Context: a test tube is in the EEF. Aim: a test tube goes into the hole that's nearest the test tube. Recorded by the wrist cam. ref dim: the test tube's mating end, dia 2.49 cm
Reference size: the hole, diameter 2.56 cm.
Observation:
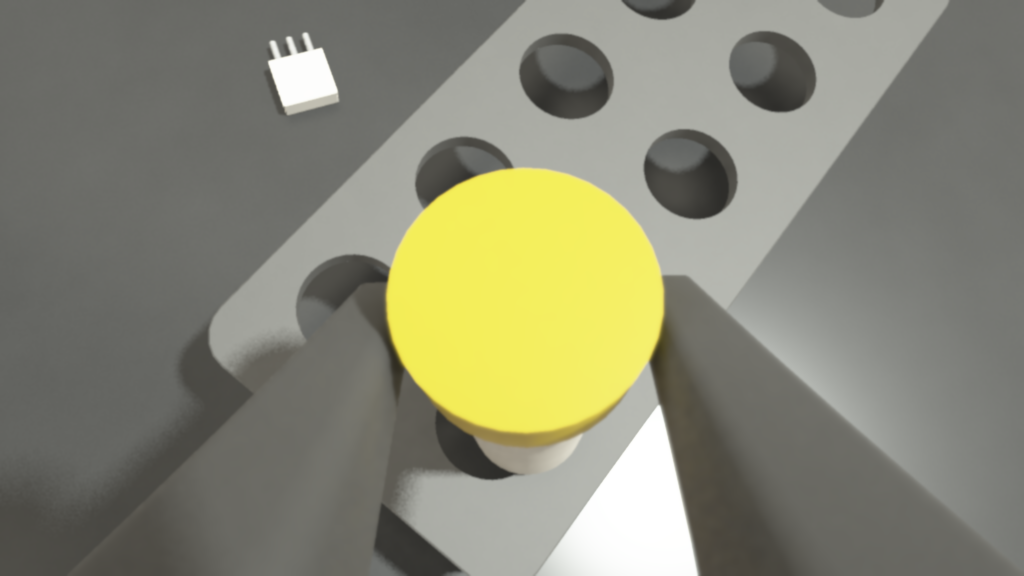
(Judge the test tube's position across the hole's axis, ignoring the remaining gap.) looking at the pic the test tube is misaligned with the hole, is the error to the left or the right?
to the right
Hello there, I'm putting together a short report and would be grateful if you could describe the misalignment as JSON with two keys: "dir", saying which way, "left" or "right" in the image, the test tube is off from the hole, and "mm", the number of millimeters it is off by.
{"dir": "right", "mm": 8.0}
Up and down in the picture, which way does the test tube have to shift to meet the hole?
Down
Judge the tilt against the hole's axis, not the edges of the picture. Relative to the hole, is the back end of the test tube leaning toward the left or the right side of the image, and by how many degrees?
Toward the left side, 10 degrees
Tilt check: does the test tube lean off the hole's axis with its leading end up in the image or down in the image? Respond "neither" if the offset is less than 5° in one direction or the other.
neither
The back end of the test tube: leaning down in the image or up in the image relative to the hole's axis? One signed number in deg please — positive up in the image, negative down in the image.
2
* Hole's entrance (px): (491, 422)
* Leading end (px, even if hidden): (527, 418)
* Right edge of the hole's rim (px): (546, 423)
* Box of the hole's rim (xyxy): [435, 366, 546, 480]
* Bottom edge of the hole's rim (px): (491, 480)
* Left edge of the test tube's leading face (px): (478, 418)
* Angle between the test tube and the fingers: 47°
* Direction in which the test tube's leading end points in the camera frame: [0.02, 0.31, 0.95]
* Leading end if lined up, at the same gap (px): (492, 421)
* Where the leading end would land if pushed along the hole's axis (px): (526, 419)
